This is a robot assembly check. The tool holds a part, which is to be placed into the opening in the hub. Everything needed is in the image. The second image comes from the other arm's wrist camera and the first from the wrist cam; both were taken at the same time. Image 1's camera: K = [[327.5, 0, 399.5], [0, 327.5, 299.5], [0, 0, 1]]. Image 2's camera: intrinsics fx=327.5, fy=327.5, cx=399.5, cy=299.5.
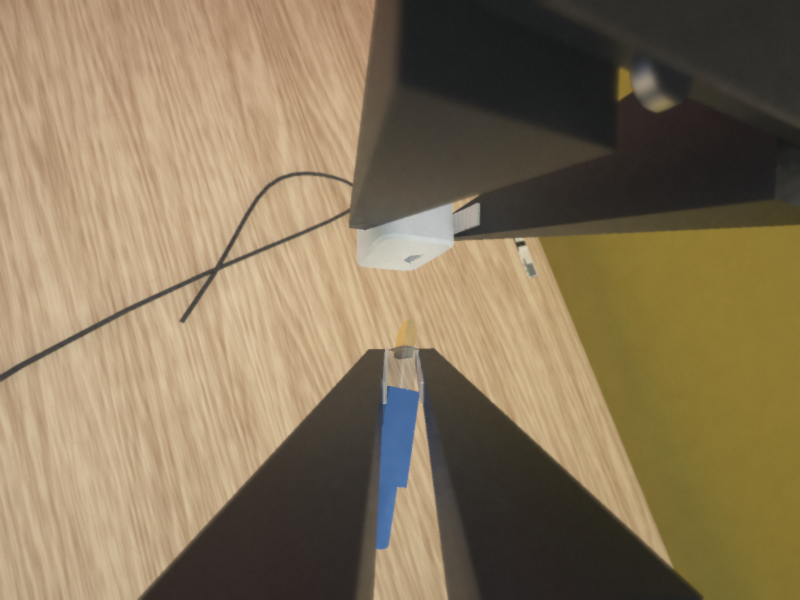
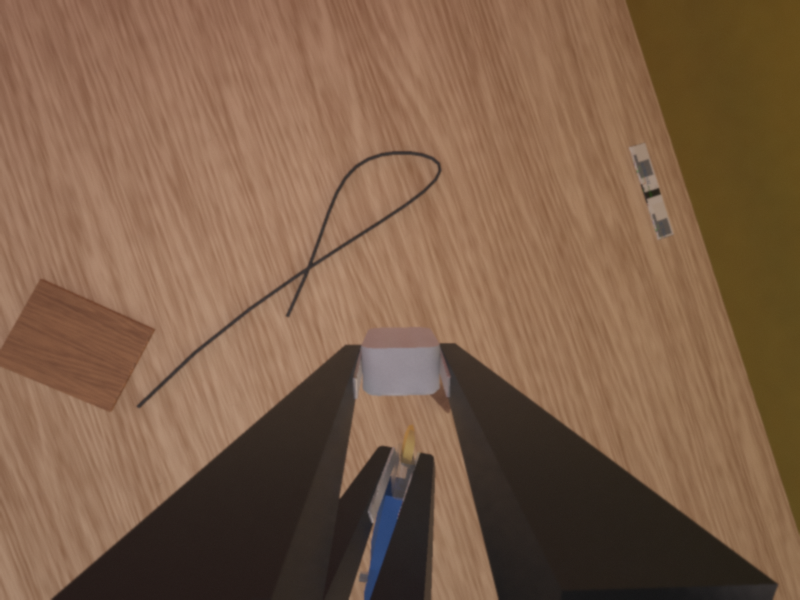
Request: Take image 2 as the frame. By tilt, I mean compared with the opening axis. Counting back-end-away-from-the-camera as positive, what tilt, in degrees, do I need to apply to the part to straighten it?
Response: 5.8 degrees
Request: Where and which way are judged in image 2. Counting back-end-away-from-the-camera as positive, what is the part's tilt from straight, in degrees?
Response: -5.8 degrees
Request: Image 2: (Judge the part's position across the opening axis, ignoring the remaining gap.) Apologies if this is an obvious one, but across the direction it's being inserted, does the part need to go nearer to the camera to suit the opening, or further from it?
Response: nearer
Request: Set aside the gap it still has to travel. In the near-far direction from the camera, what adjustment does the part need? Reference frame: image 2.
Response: Move it nearer the camera.
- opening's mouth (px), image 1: (411, 259)
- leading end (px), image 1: (407, 321)
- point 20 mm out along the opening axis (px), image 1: (412, 313)
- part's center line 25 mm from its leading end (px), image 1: (396, 390)
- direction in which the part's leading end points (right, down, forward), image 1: [0.16, -0.93, 0.32]
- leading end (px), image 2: (411, 427)
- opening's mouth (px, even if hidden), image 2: (411, 376)
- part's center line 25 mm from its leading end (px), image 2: (398, 488)
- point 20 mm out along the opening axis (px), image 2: (412, 426)
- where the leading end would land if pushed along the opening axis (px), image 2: (411, 372)
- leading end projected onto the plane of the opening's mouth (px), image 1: (406, 262)
